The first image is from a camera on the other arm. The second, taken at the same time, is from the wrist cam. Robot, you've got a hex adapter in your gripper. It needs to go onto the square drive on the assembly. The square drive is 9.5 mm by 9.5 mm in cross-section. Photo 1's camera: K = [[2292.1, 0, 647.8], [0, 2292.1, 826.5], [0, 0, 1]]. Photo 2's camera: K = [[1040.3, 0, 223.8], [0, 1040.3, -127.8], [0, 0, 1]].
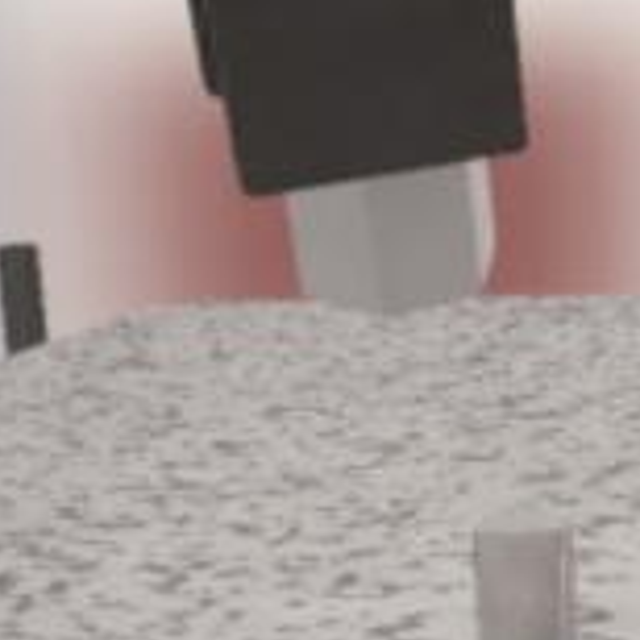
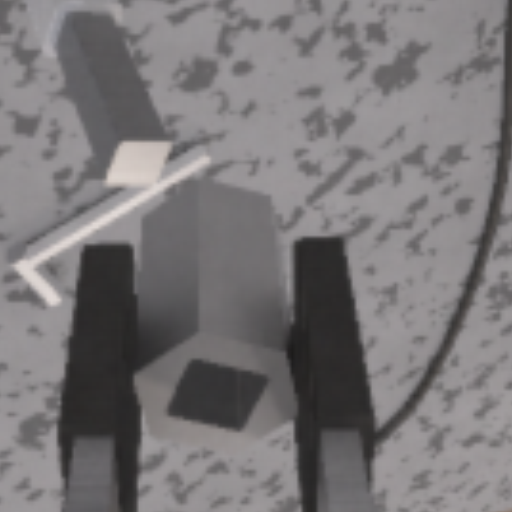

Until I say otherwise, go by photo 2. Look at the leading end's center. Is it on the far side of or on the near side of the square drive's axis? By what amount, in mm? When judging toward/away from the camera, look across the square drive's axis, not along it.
10 mm to the near side
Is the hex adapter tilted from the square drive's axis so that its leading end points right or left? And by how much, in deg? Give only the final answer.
17 degrees right
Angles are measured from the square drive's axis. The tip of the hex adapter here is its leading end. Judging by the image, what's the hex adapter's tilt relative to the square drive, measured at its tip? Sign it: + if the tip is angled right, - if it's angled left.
17°
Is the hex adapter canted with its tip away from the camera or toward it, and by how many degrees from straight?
Tip away from the camera, 13°
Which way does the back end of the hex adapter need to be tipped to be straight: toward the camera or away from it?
The back end needs to be tipped away from the camera.
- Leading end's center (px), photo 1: (400, 271)
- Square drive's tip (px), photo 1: (523, 522)
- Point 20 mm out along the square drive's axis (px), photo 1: (515, 327)
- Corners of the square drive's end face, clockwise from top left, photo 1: (485, 513), (574, 513), (563, 530), (471, 531)
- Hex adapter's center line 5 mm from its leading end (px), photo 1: (394, 225)
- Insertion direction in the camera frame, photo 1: [0.03, 0.95, 0.32]
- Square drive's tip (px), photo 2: (138, 164)
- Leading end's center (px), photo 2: (213, 233)
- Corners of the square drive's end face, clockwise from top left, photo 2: (120, 141), (173, 142), (155, 185), (103, 186)
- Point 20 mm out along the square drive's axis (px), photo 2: (177, 259)
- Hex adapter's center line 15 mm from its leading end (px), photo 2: (215, 318)
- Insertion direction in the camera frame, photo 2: [-0.36, -0.49, 0.79]
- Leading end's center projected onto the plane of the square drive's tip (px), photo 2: (156, 110)
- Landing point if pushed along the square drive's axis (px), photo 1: (415, 523)
